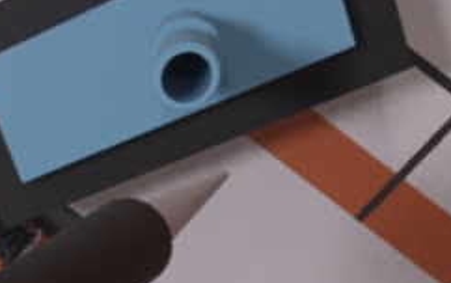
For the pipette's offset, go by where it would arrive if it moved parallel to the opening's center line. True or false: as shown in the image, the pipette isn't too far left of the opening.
True

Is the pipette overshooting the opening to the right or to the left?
right

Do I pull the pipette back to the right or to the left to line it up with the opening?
left

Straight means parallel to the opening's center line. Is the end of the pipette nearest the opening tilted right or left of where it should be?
right

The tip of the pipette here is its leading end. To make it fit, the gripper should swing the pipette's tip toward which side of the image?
Left

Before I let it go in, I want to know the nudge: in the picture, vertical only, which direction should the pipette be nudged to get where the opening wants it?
Up

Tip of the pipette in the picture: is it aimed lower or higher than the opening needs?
higher
